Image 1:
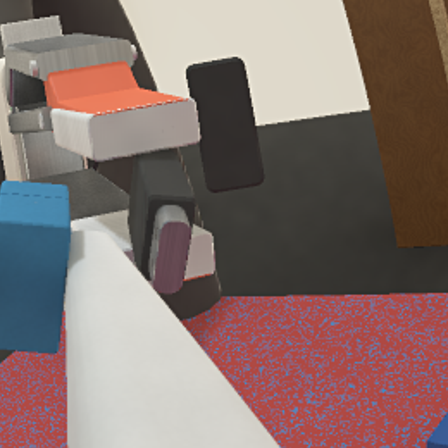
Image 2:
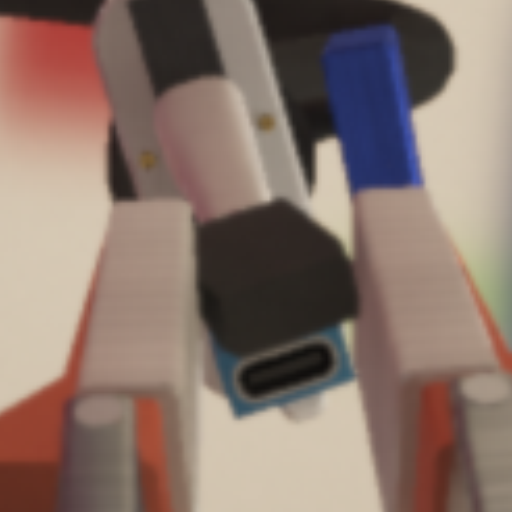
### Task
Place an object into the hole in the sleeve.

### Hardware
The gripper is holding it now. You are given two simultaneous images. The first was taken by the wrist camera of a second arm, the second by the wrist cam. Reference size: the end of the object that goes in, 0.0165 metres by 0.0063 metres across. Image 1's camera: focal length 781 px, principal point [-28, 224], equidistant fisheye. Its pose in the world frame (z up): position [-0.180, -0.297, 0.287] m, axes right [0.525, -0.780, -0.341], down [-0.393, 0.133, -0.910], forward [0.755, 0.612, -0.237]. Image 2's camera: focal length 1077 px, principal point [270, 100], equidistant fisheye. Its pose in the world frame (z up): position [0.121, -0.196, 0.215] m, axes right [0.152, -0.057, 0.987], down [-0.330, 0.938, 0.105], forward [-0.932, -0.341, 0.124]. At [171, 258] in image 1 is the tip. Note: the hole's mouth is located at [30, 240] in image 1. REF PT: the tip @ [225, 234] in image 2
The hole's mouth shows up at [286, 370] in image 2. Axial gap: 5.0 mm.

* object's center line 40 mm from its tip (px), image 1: [150, 181]
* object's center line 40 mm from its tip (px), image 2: [292, 306]
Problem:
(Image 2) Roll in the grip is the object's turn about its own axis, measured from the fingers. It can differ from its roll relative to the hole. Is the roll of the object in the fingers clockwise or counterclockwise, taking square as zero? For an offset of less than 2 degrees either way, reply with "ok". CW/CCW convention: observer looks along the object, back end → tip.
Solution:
counterclockwise
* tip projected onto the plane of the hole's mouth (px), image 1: [175, 267]
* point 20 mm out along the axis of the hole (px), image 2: [305, 418]
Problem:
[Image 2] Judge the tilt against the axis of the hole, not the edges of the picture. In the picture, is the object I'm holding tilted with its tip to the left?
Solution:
Yes
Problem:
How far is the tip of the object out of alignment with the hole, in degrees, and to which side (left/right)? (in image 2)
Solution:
7 degrees, left
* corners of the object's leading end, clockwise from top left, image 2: [171, 231], [267, 199], [277, 235], [182, 268]
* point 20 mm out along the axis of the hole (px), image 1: [33, 208]
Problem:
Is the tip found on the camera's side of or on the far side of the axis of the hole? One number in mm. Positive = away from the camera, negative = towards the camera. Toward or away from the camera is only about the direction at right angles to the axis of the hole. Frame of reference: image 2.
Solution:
-28
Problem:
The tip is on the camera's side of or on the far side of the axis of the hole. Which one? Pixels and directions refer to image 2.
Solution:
camera's side
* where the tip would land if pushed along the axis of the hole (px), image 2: [222, 226]
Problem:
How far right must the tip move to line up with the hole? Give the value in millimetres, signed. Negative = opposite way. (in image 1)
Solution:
-26
